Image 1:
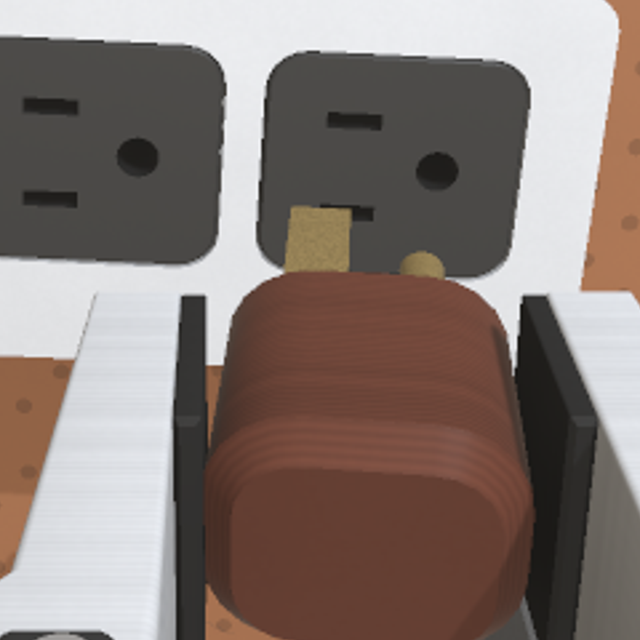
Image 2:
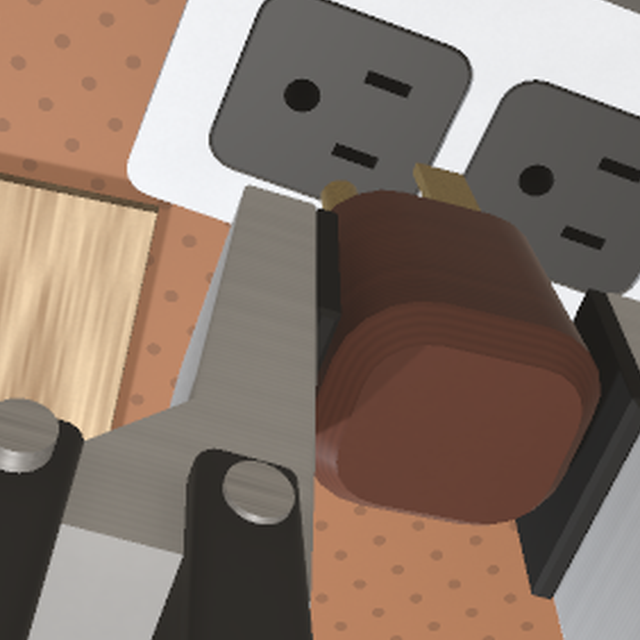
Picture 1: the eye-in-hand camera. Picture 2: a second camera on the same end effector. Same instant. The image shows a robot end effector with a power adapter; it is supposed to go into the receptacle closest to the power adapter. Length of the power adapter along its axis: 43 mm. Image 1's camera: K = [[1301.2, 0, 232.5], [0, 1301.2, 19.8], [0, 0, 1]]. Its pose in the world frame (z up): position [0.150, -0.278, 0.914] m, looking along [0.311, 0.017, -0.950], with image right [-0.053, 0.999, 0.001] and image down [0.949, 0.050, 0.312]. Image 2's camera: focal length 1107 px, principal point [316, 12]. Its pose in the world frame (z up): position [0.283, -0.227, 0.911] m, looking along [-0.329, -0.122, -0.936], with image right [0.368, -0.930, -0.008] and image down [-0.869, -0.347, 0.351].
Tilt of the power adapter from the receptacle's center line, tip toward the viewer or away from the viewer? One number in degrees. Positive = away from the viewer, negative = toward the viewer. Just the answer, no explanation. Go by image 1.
-2
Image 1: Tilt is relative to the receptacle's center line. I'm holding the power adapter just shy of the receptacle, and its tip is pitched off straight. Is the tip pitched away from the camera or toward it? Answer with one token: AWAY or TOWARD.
TOWARD
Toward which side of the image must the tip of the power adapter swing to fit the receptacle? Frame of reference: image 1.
Left
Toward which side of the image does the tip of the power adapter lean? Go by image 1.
Right
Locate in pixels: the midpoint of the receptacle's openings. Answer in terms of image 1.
[390, 169]
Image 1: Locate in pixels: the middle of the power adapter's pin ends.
[366, 265]
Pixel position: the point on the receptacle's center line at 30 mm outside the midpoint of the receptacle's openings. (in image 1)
[424, 290]
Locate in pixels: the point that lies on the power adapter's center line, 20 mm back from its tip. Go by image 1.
[365, 380]
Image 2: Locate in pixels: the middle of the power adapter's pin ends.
[382, 205]
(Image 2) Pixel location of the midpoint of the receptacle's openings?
[339, 109]
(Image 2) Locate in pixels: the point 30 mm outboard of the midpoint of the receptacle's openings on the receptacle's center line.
[342, 215]
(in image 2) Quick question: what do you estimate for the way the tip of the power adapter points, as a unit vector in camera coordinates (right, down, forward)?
[-0.11, -0.33, 0.94]
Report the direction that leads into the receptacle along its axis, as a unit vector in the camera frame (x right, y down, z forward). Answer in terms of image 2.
[0.01, -0.35, 0.94]
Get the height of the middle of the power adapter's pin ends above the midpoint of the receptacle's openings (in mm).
25
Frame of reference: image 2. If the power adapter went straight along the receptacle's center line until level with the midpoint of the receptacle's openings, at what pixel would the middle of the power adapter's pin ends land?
[374, 119]
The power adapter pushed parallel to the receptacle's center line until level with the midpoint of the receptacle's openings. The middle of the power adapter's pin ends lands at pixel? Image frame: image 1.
[347, 169]
